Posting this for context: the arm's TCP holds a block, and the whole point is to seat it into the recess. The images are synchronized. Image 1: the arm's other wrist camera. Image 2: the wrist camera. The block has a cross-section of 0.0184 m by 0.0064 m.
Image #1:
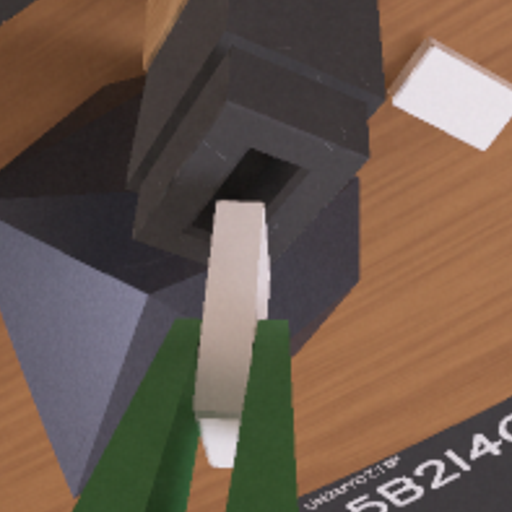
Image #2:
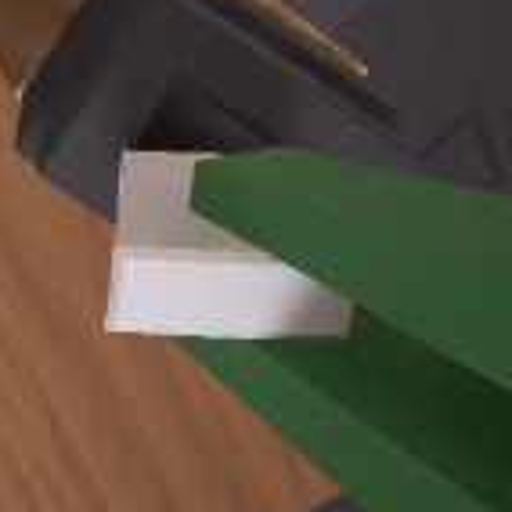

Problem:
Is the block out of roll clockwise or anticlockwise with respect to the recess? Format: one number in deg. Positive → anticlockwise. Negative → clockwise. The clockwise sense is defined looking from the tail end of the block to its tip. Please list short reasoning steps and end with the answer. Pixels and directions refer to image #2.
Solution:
Across its tip, its midline runs from (126, 182) to (297, 188)
Matched to the recess, that would run from (142, 138) to (279, 232)
So it's rolled about 30° anticlockwise
Answer: 30
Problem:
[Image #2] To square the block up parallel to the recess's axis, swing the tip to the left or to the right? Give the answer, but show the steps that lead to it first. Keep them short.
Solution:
Tip at (212, 185)
30 mm back along its center line: (232, 289)
If it were straight, that would be at (252, 301)
The difference has a component of 22.2 px to the left
At about 13.0 px/mm, that's 22.2 / 13.0 = 1.7 mm
Its tail end leans asin(1.7 / 30) = 3° that way, so its tip points to the right
Answer: left
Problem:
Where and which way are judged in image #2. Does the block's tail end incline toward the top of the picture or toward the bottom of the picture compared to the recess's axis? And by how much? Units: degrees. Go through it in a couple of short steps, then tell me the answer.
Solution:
Tip at (212, 185)
30 mm back along its center line: (232, 289)
If it were straight, that would be at (252, 301)
The difference has a component of 12.0 px toward the top of the picture
At about 13.18 px/mm, that's 12.0 / 13.18 = 0.9 mm
Its tail end leans asin(0.9 / 30) = 2° that way, so its tip points toward the bottom of the picture
Answer: up, 2°
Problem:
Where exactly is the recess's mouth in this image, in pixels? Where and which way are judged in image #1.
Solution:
(243, 203)
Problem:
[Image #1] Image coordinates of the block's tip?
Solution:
(245, 236)
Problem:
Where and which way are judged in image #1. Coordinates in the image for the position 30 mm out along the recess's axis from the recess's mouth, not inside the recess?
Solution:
(230, 387)
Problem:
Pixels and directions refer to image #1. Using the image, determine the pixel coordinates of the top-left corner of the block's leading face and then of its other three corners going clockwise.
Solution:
(222, 200), (259, 201), (265, 269), (232, 267)
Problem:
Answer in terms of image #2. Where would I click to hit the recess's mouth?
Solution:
(233, 171)
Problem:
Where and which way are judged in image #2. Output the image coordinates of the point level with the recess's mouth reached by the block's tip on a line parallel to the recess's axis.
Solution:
(207, 174)
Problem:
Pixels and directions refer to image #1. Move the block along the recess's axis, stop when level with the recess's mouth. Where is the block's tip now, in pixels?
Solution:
(246, 214)
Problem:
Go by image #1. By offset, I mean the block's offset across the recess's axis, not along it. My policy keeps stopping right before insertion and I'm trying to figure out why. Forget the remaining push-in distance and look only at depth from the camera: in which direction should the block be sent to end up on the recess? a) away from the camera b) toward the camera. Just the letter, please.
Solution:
b
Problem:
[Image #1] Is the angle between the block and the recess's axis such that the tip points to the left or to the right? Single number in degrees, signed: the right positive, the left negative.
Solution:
1
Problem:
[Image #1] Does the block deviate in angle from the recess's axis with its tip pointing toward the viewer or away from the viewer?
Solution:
toward
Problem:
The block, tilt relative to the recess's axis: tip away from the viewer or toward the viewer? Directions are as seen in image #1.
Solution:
toward
